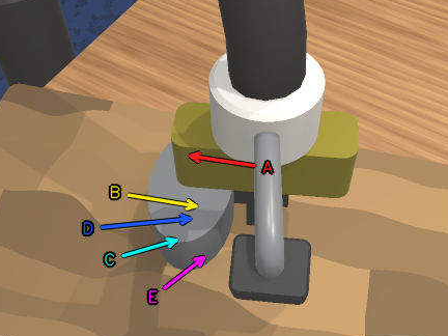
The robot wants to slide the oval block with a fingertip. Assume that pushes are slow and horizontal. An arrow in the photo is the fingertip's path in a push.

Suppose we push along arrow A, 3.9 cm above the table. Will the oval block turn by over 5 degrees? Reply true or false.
true
